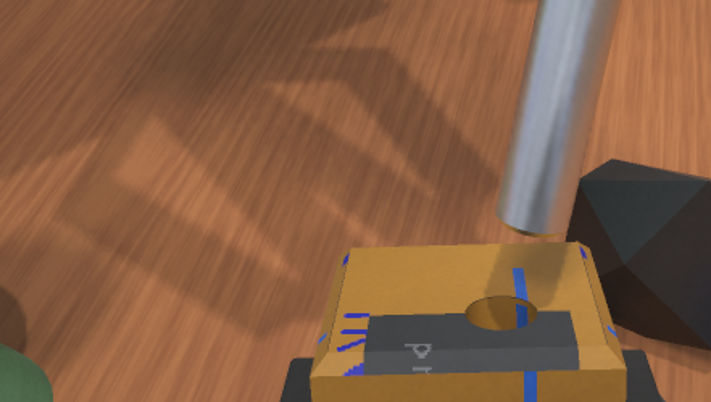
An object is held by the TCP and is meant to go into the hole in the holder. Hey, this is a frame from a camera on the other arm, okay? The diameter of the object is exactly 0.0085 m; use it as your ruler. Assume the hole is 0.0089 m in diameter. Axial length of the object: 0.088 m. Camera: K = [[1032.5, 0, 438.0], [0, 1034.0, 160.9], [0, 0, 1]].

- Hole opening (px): (501, 312)
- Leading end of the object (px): (530, 225)
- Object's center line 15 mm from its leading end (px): (557, 99)
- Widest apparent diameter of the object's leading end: 60 px
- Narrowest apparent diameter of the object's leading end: 22 px
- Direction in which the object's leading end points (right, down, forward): [-0.17, 0.93, 0.32]
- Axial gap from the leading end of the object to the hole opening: 14 mm
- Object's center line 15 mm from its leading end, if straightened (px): (529, 97)
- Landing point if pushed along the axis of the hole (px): (530, 331)
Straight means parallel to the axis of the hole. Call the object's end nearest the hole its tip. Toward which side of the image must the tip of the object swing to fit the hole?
Right
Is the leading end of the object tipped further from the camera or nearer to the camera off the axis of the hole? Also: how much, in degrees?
Nearer, 1°
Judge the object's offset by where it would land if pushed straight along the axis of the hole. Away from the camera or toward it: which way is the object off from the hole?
toward
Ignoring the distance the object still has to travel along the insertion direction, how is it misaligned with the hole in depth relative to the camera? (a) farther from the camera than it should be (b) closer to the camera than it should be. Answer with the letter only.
b
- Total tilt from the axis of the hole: 12°
